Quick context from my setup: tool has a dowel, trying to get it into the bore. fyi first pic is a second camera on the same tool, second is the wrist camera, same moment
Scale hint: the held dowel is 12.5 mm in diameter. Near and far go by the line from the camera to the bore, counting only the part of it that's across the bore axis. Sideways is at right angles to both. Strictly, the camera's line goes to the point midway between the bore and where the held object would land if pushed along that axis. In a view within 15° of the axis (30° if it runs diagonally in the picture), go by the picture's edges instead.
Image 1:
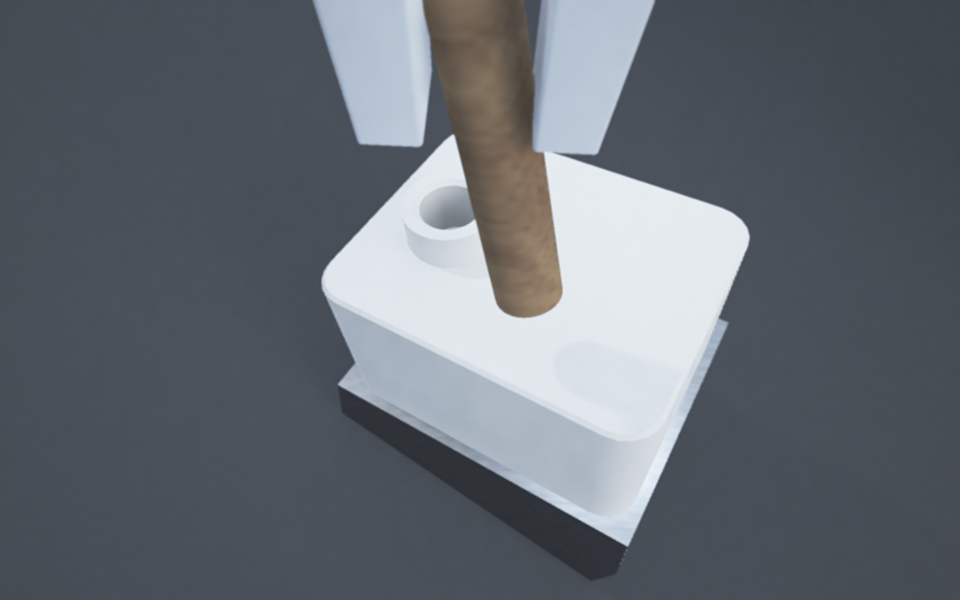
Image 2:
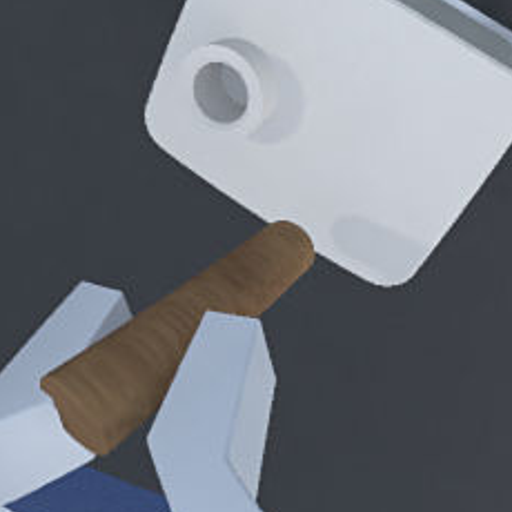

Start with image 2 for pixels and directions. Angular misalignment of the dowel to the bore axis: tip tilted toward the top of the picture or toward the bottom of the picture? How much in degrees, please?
11° down
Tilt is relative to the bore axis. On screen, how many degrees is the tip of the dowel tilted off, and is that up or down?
11°, down
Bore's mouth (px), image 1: [449, 203]
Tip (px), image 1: [528, 292]
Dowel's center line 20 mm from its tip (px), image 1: [511, 204]
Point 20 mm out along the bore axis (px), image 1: [437, 130]
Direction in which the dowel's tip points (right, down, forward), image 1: [0.19, 0.70, 0.69]
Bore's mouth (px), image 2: [217, 94]
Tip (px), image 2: [288, 246]
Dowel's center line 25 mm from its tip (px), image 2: [224, 299]
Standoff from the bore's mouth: 7.2 mm
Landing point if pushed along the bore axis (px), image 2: [299, 230]
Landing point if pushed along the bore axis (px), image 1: [529, 316]
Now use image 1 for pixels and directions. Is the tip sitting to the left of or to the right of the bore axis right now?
Right
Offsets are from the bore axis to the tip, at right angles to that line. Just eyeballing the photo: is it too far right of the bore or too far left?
It's too far right.
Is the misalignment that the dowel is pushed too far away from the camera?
No
